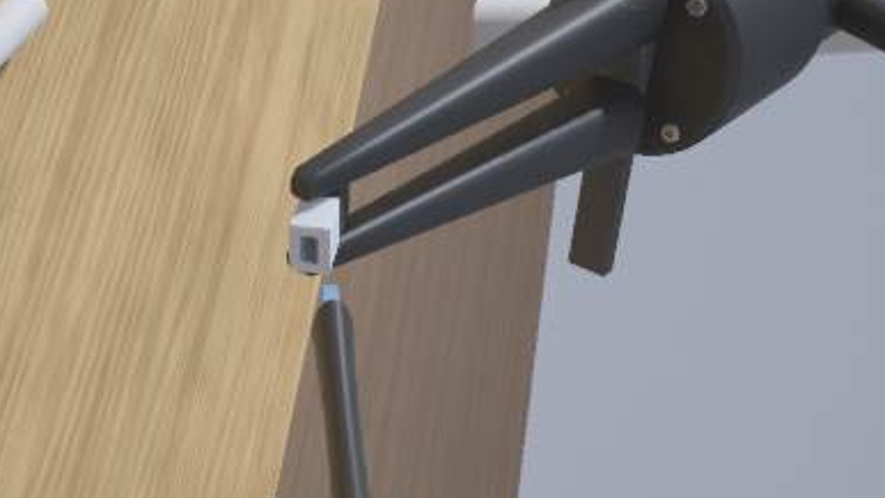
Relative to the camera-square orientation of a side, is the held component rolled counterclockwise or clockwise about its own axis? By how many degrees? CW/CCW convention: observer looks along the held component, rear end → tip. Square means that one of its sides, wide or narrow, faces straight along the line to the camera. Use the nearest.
Clockwise, 5°
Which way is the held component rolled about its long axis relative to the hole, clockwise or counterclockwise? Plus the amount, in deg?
0°
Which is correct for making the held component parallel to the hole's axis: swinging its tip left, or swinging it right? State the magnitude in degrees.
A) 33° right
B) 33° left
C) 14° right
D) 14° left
C
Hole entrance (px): (309, 250)
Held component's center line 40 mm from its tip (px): (347, 466)
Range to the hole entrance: 21.8 cm
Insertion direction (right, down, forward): [0.16, -0.51, 0.84]
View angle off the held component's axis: 37°
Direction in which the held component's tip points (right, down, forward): [-0.08, -0.52, 0.85]
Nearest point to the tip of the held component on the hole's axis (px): (295, 288)
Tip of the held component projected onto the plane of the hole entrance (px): (340, 259)
